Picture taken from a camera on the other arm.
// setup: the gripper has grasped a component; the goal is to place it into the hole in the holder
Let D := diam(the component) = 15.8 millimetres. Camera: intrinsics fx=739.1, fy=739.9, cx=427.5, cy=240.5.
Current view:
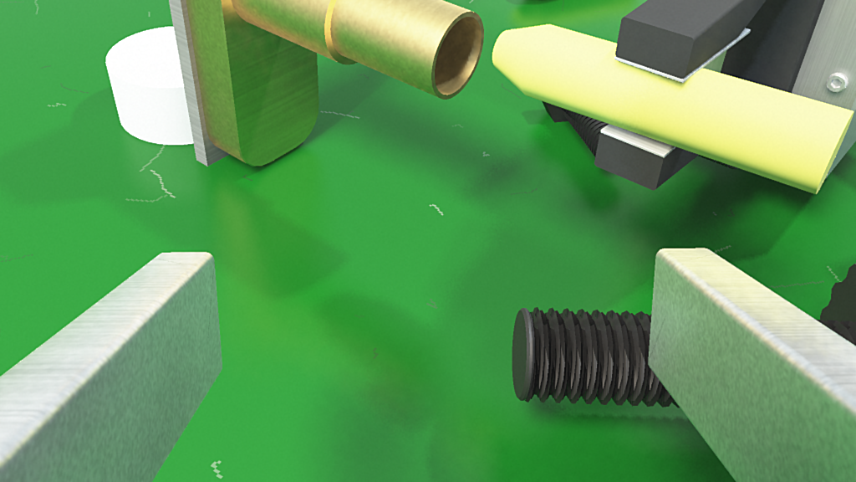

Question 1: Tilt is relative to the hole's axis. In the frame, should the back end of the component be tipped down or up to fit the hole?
down

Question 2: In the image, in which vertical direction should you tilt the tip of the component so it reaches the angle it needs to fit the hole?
Up

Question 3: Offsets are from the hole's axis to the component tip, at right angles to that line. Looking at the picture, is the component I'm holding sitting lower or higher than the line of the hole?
higher

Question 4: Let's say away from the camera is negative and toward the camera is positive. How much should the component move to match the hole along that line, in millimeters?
-2.9 mm

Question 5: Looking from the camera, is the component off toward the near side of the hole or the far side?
Near side

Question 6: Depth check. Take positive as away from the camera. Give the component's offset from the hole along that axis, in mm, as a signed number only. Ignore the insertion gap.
-2.9
